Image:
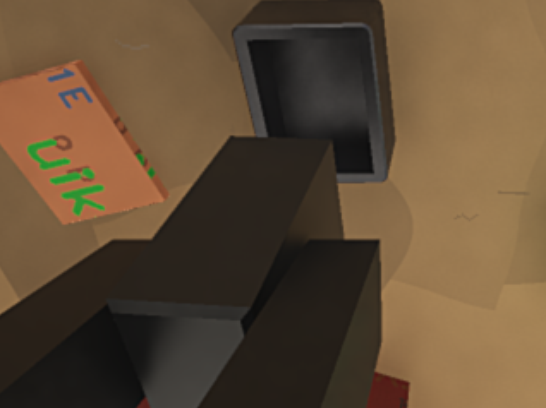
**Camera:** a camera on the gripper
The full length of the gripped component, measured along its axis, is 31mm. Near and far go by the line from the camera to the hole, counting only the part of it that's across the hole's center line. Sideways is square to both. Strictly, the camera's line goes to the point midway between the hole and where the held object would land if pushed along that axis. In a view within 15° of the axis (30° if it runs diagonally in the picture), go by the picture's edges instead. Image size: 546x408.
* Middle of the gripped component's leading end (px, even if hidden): [294, 198]
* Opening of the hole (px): [314, 110]
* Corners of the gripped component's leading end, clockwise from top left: [240, 137], [328, 141], [342, 252], [264, 248]
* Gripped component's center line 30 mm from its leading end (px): [203, 377]
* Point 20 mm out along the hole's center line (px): [278, 185]
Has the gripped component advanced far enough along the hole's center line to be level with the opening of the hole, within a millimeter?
No
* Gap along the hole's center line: 14.0 mm
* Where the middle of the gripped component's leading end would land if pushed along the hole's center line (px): [316, 146]
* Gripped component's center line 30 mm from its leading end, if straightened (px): [217, 377]
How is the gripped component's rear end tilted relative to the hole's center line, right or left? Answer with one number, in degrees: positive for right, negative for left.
-3
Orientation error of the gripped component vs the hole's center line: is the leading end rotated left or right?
Right
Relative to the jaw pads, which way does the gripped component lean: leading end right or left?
Right
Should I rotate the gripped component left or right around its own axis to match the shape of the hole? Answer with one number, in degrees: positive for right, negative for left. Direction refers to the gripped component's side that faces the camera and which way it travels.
-2
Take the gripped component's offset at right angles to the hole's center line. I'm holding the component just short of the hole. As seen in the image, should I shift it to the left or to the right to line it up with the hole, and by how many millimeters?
To the left, 2.7 mm
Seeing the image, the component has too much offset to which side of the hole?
The right
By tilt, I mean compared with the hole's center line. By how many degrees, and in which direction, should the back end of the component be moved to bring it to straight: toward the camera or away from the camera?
2°, toward the camera
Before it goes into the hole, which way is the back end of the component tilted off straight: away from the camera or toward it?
The back end is tilted 2° away from the camera.
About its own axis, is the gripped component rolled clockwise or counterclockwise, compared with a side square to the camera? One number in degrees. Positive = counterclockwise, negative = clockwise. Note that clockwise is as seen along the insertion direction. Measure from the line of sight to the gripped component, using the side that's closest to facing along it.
28
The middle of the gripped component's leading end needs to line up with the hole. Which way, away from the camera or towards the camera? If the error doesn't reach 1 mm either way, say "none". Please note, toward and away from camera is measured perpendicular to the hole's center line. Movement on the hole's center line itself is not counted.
Towards
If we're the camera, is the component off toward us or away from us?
away from us
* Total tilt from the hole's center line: 3°
